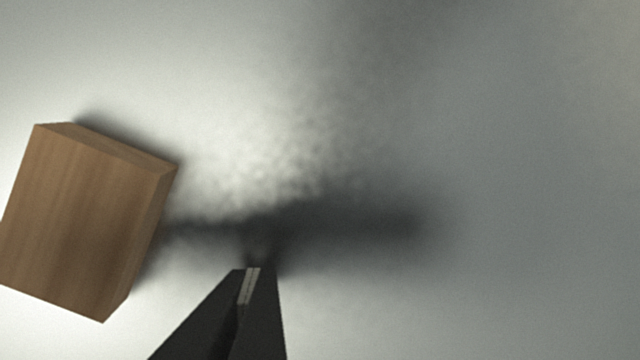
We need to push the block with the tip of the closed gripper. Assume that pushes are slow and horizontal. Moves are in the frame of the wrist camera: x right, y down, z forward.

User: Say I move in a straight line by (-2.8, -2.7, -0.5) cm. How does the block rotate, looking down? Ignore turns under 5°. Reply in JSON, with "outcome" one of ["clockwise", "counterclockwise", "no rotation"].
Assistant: {"outcome": "counterclockwise"}

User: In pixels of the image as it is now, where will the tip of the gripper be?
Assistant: (141, 178)
